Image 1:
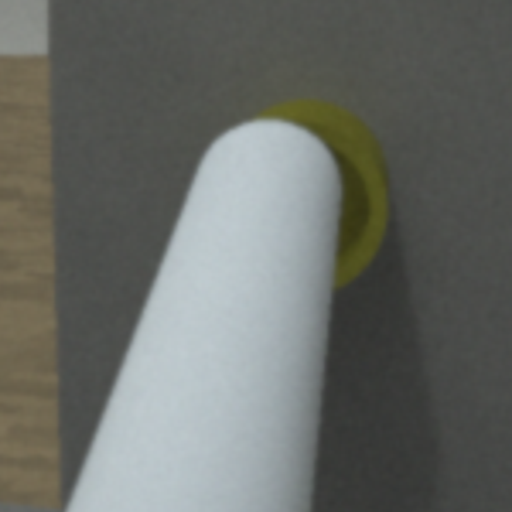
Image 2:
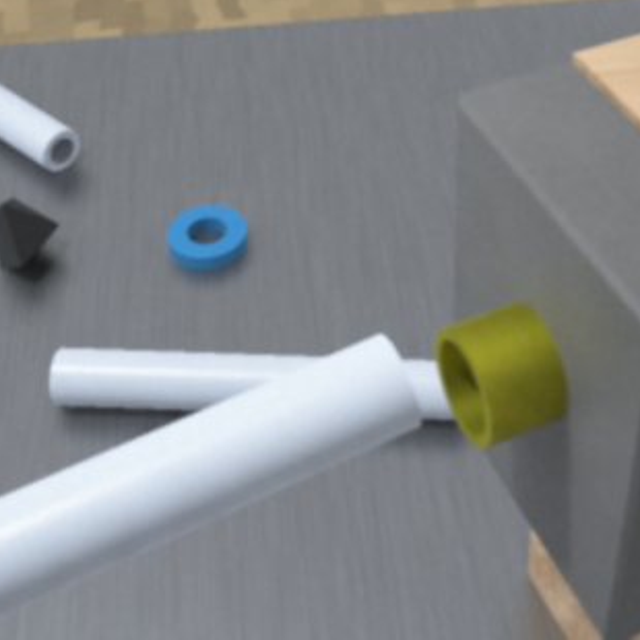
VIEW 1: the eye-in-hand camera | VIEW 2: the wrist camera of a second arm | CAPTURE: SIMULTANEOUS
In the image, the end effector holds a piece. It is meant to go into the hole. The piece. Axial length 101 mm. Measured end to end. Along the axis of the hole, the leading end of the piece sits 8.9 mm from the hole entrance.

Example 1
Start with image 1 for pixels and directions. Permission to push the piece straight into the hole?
Not yet. Swing the piece's tail end 5.7° toward the top of the picture, pivoting on its tip. Shift the piece 2.2 mm right and 4.0 mm toward the bottom of the picture. Then slide it straight in.
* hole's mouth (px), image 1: (297, 209)
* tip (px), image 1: (268, 191)
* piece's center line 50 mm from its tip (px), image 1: (206, 452)
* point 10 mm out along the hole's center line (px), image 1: (290, 235)
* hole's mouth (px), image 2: (461, 388)
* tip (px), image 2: (399, 380)
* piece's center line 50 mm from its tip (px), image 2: (51, 534)
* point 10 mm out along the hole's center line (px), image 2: (398, 412)
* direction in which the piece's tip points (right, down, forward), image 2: [0.90, -0.35, 0.27]
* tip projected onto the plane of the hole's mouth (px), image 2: (455, 359)
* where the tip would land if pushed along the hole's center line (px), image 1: (276, 170)

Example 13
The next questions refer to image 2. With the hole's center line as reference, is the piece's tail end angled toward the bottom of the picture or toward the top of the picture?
down

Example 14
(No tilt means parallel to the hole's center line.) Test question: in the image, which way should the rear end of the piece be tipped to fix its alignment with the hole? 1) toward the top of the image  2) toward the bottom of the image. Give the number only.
1
